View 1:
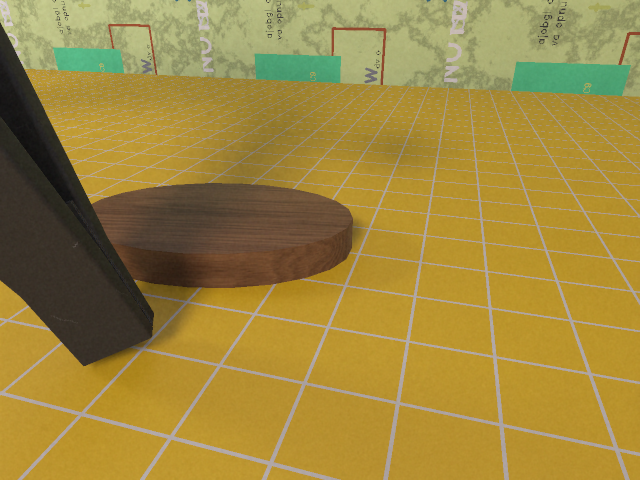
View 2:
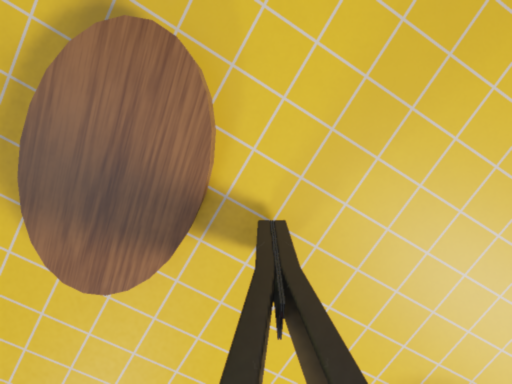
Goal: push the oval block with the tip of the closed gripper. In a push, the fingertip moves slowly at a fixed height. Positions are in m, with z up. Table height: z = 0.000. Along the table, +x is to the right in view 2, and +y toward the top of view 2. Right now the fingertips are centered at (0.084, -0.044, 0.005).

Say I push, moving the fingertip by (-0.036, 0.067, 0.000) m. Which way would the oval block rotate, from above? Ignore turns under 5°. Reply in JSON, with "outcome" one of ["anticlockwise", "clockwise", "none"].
{"outcome": "anticlockwise"}
